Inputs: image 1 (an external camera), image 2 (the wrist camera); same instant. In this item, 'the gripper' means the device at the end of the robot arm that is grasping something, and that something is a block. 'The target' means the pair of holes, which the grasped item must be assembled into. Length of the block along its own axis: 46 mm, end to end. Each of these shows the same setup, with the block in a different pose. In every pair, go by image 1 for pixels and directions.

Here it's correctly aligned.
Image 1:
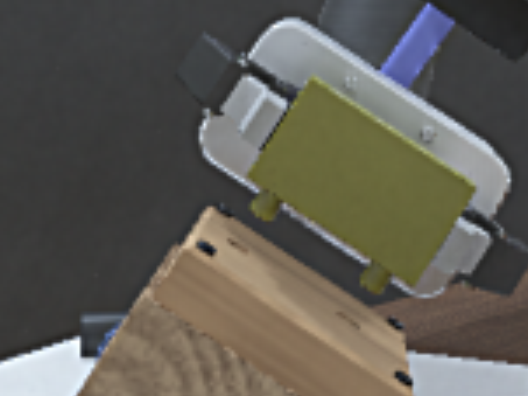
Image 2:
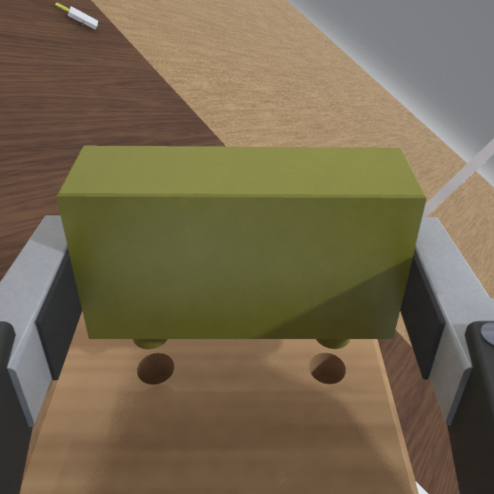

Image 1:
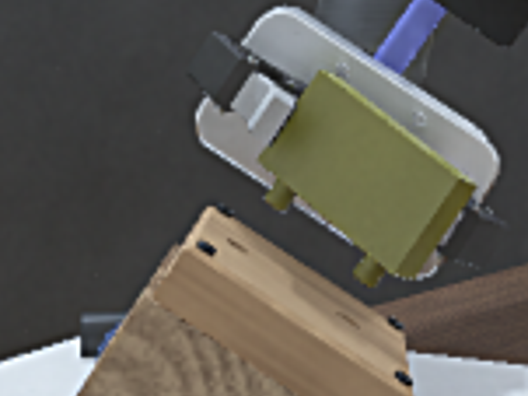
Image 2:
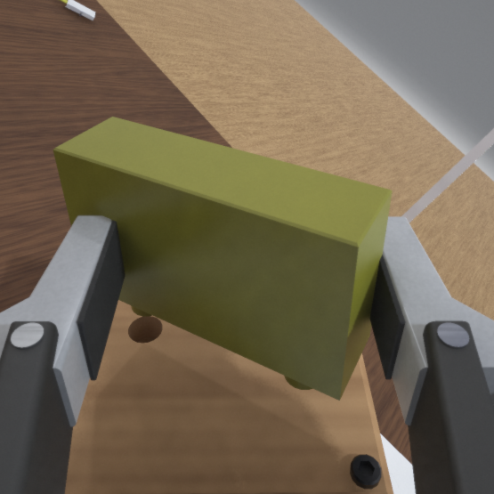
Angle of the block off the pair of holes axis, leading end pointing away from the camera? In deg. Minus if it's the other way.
2
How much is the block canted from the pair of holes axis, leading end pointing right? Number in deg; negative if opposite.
-2
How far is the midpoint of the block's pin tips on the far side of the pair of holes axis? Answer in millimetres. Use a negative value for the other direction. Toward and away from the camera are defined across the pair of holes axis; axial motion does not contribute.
13
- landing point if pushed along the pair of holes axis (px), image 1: (295, 276)

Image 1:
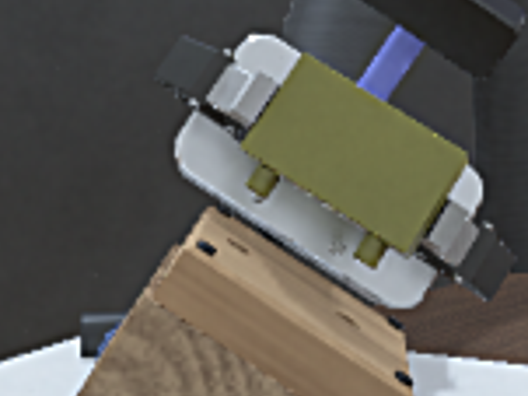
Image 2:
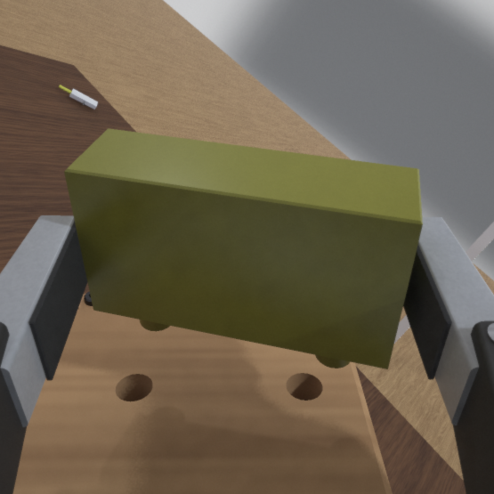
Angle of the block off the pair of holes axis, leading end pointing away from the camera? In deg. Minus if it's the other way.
-11
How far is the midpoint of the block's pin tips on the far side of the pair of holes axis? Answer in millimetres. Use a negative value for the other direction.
1
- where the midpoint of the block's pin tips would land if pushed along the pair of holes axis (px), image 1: (279, 272)

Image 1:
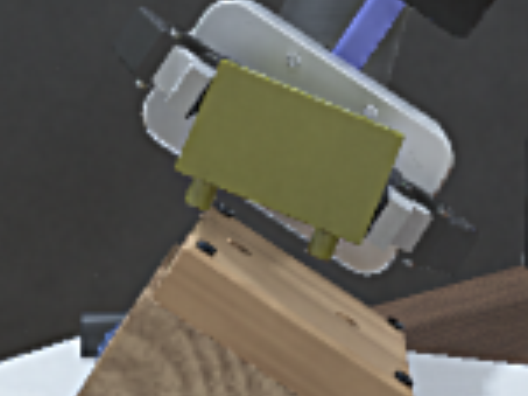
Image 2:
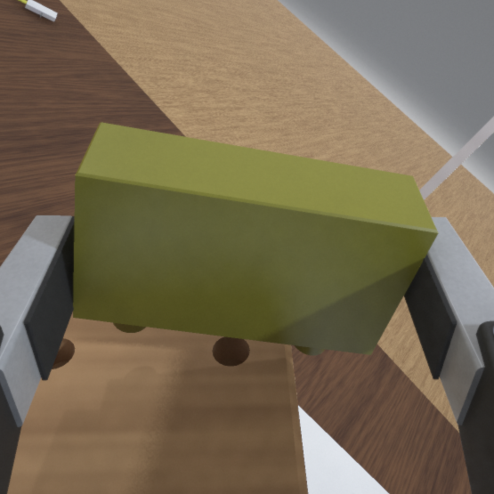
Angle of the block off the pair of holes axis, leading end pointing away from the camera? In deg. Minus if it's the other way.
-2
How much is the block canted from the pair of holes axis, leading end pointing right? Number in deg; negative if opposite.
11
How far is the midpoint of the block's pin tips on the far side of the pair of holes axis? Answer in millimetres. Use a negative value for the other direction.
-1
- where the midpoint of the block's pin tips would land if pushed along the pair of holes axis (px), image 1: (244, 250)

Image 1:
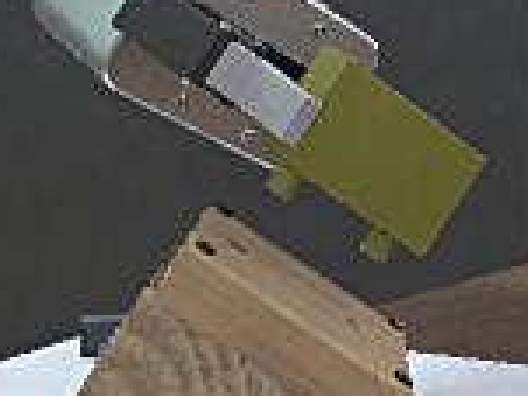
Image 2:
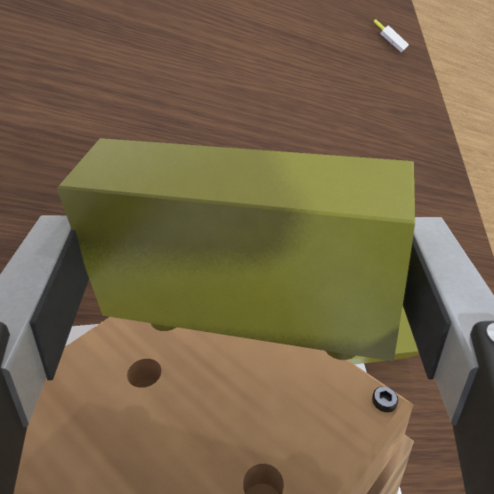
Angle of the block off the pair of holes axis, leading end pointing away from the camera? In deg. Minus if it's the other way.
-6
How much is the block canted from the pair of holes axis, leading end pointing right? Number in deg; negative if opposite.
-1
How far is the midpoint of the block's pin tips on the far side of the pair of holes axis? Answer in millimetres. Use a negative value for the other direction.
-15
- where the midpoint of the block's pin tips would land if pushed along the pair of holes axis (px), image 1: (283, 287)

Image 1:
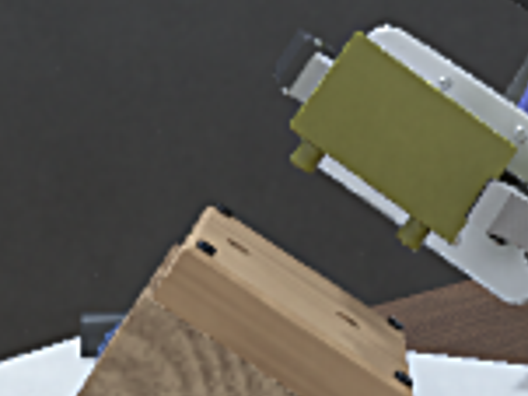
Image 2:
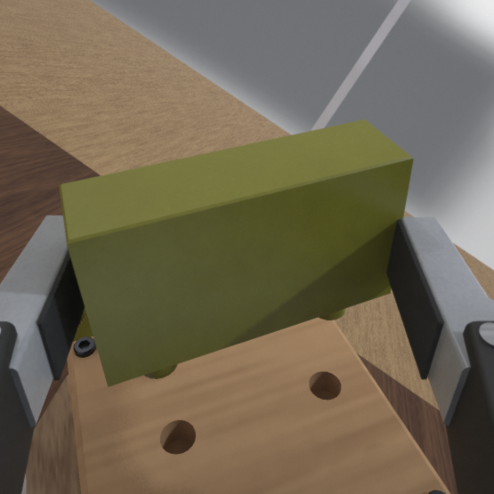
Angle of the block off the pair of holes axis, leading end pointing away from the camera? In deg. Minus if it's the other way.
0
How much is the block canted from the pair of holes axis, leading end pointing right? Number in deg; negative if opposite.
-2
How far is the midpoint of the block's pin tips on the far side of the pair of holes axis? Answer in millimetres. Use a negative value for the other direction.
0
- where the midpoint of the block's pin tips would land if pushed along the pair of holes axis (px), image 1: (299, 287)
